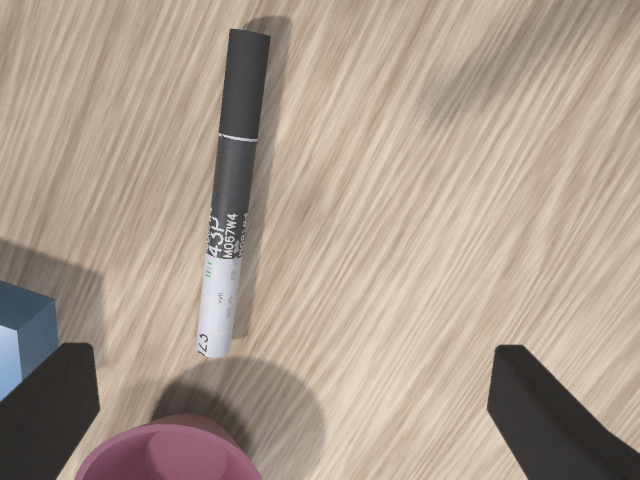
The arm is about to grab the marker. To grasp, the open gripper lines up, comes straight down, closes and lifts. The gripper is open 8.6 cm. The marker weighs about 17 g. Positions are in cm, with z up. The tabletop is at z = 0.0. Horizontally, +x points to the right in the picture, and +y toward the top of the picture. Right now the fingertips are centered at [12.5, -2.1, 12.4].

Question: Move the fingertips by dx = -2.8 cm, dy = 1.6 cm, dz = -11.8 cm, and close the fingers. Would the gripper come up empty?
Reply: No.

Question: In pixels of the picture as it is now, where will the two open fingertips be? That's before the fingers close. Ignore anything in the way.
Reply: [134, 195] and [334, 198]
